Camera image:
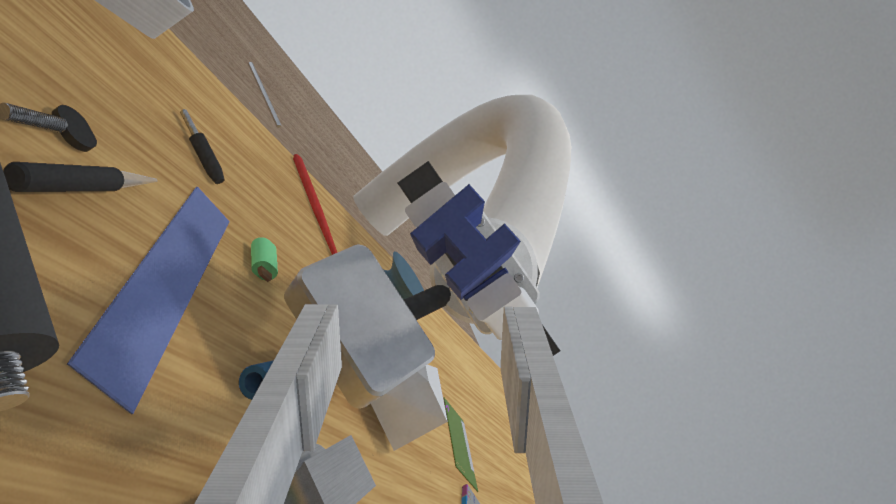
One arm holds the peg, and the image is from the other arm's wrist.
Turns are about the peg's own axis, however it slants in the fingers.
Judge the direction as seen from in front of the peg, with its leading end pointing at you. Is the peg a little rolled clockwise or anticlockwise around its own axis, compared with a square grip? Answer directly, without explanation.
Anticlockwise
